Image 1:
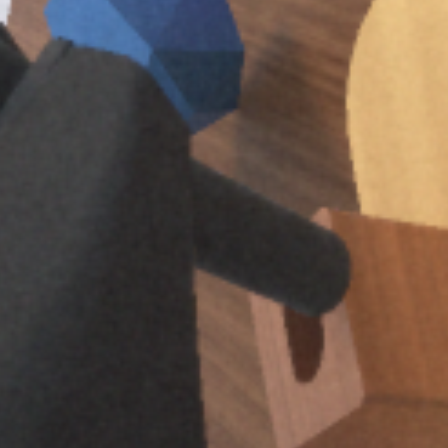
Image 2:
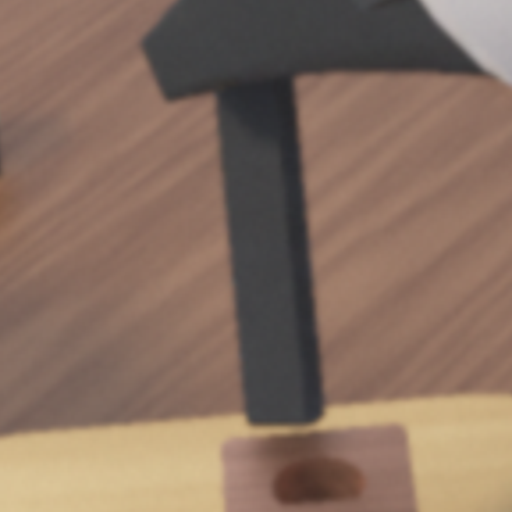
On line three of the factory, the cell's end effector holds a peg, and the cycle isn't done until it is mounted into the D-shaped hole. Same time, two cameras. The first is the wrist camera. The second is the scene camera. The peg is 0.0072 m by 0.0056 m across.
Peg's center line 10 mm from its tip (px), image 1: [240, 236]
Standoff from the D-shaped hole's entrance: 1.4 mm
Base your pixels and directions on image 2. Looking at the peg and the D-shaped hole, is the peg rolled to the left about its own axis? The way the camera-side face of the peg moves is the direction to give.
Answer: Yes
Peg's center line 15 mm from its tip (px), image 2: [270, 254]
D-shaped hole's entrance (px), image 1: [300, 334]
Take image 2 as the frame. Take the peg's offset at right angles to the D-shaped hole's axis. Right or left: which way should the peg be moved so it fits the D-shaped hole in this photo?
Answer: right
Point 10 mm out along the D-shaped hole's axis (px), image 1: [193, 319]
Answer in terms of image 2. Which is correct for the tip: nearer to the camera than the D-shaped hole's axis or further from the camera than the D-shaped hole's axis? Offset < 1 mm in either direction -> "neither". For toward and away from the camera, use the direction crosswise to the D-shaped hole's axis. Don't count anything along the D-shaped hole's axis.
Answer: Further
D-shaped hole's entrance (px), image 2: [318, 484]
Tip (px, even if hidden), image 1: [320, 273]
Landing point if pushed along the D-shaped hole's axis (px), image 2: [287, 437]
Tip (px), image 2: [286, 423]
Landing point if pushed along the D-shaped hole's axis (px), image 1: [335, 275]
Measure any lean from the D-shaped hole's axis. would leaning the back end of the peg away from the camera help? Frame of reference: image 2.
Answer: no
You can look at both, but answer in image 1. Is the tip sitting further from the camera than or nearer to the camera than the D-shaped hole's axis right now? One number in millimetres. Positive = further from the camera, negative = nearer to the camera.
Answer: -6.0
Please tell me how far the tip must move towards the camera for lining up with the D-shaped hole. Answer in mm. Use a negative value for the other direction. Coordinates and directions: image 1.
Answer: -6.0
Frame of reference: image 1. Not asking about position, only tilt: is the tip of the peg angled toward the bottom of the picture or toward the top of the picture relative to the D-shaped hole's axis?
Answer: Down
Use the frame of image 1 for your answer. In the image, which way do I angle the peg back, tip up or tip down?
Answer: Tip up
